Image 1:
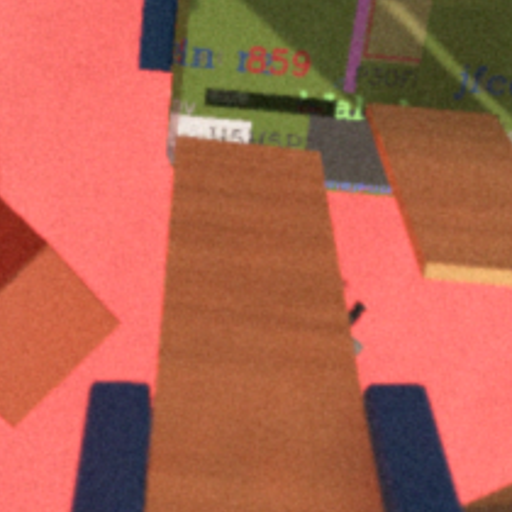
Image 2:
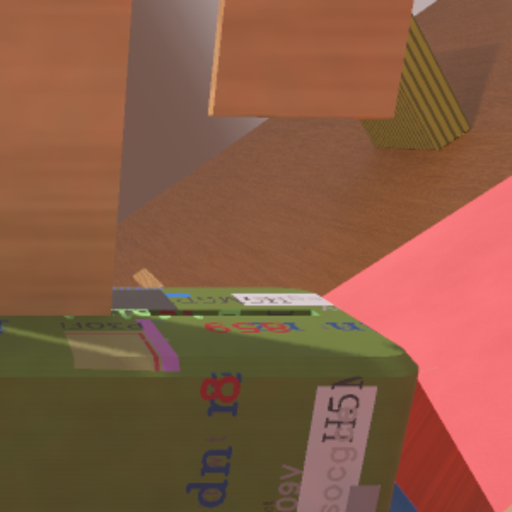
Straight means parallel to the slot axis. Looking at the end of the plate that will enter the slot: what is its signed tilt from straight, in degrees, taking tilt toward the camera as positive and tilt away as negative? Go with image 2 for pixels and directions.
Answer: 2.0°

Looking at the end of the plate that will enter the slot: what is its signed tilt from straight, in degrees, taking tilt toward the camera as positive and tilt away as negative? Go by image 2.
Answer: 2.0°

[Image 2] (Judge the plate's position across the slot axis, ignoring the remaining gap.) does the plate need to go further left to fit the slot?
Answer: yes

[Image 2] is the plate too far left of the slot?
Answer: no

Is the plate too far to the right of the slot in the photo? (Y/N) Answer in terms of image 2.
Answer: Y
